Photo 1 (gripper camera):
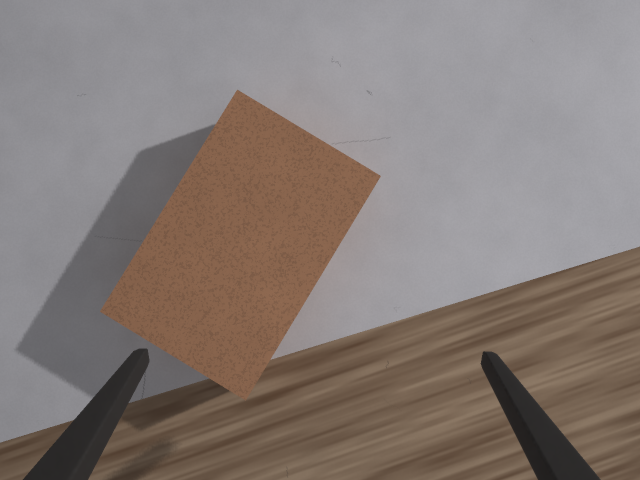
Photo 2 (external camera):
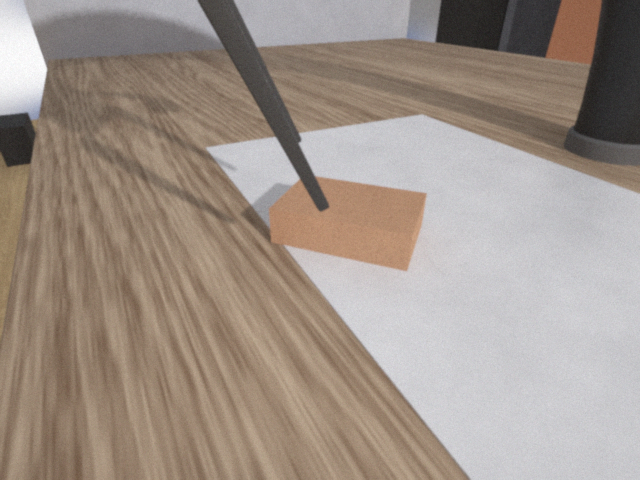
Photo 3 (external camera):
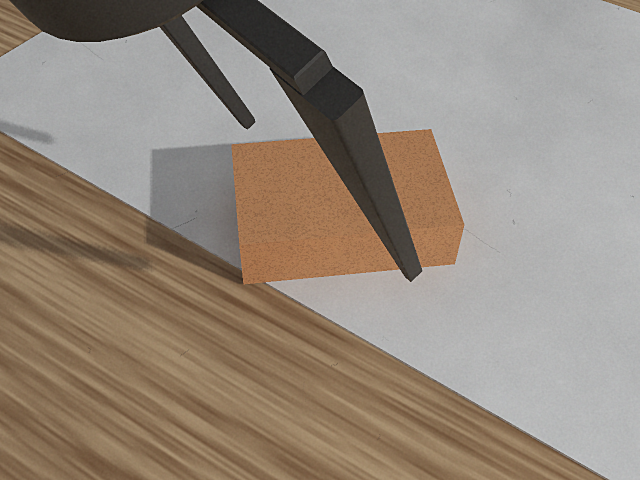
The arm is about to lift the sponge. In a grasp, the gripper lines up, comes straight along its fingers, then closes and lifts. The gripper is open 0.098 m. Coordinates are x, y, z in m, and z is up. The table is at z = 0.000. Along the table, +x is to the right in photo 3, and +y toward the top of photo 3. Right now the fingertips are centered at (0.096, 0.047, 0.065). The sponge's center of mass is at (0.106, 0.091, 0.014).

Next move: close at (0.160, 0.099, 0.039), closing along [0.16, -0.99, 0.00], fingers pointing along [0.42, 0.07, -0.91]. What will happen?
The fingers miss it, and close on air.
